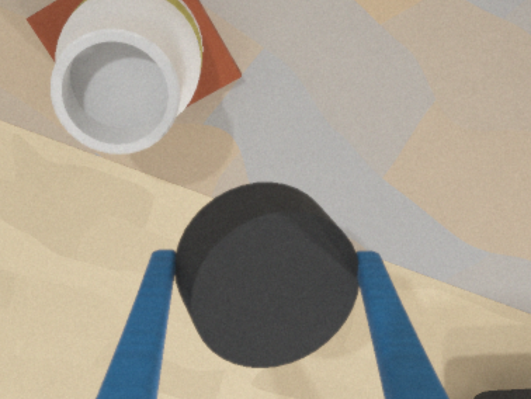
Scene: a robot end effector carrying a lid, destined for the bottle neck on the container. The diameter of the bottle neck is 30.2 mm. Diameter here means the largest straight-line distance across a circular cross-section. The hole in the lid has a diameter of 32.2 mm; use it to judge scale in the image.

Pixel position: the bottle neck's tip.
(115, 94)
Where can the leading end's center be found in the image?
(254, 258)
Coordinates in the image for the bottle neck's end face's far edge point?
(107, 151)
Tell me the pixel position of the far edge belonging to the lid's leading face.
(241, 330)
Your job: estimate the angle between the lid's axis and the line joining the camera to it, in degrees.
33
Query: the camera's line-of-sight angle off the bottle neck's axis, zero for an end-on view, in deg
19
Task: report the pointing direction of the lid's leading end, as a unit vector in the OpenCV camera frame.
[-0.28, -0.41, 0.87]
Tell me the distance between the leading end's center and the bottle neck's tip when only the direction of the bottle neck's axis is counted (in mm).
24
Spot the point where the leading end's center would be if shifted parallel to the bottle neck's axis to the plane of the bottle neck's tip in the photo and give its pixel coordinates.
(253, 212)
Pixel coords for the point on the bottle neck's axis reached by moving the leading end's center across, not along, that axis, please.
(99, 128)
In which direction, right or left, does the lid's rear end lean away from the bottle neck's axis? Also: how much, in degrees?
17° right
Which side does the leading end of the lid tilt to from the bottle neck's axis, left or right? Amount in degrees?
17° left
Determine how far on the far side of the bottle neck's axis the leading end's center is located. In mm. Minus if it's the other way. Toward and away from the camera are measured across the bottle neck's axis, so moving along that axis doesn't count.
24
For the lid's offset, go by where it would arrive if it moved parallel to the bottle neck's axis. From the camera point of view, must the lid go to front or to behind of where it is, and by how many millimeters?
To front, 24 mm
